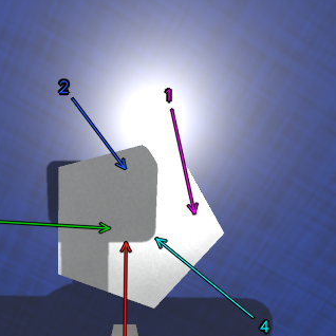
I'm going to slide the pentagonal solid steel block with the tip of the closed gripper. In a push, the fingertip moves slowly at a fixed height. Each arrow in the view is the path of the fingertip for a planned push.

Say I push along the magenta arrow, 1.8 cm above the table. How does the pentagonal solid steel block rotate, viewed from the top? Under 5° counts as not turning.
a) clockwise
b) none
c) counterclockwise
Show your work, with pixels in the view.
The push goes from (171, 109) to (194, 213).
In the view, it goes mostly down.
The center of mass is at (132, 216).
The push's line passes right of the center of mass.
Pushing down, right of the center of mass, turns it clockwise.
Answer: a
